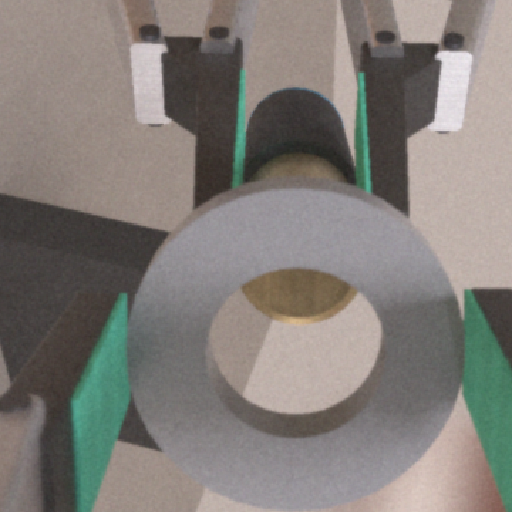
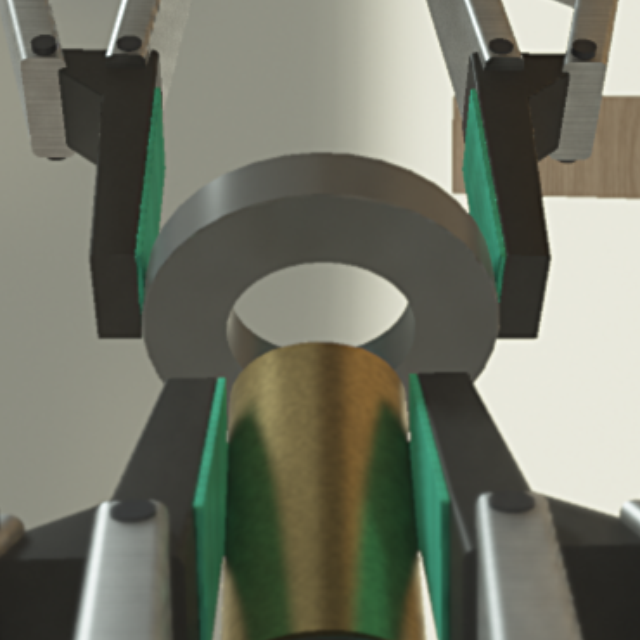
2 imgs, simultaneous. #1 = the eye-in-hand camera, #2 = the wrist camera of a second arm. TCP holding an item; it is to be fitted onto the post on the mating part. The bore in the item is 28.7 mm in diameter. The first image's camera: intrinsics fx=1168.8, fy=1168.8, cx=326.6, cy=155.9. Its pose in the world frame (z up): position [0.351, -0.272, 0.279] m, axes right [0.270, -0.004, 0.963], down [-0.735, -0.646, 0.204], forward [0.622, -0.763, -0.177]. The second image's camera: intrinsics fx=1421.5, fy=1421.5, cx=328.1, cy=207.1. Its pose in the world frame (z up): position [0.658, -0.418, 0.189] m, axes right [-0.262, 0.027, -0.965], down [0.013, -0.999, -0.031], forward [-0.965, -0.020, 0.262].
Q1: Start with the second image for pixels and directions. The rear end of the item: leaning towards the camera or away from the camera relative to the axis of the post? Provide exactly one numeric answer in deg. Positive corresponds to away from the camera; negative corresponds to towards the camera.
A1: 0
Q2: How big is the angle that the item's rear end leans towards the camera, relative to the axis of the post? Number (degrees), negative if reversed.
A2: 0
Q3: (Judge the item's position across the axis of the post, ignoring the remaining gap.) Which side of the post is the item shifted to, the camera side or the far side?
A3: The far side, 6.7 mm.
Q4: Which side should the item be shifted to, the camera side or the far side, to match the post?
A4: The camera side, 6.7 mm.
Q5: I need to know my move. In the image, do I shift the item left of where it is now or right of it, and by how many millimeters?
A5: Left of it, 0.8 mm
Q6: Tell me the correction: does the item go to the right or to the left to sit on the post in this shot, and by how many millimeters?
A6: To the left, 0.8 millimeters
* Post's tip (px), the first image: [300, 264]
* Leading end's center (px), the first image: [296, 333]
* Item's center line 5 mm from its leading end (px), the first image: [296, 344]
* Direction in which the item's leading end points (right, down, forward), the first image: [-0.03, -0.19, 0.98]
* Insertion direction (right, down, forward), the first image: [-0.03, -0.19, 0.98]
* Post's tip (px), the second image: [317, 392]
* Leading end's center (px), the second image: [321, 332]
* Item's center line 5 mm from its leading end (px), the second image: [320, 309]
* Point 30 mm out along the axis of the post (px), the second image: [313, 248]
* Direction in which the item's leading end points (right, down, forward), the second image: [0.03, 0.64, -0.76]
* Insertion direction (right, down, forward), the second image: [0.03, 0.64, -0.76]
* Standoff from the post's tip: 18.3 mm
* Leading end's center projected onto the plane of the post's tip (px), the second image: [323, 424]
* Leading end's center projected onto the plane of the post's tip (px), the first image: [295, 300]
